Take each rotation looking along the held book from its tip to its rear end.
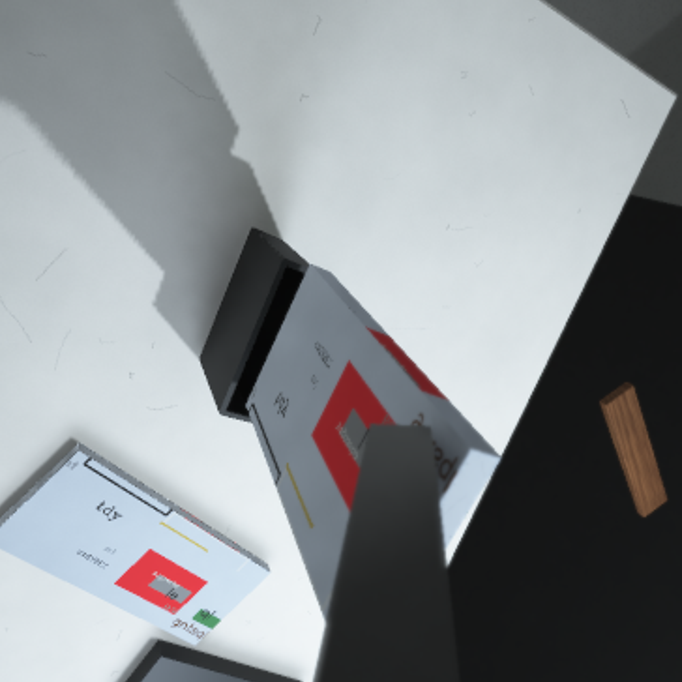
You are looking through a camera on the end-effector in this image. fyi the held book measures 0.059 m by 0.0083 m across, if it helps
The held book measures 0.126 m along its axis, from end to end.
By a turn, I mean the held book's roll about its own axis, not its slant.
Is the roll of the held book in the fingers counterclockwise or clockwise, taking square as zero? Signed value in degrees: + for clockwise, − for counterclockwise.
-27

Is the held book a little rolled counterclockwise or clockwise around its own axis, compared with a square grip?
counterclockwise
